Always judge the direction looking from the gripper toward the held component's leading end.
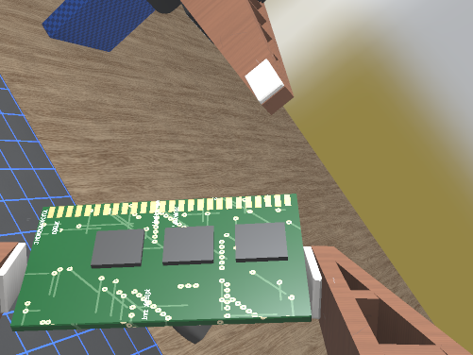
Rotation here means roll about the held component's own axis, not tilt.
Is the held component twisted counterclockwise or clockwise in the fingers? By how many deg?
4.7 degrees counterclockwise
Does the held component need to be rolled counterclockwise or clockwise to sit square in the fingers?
clockwise
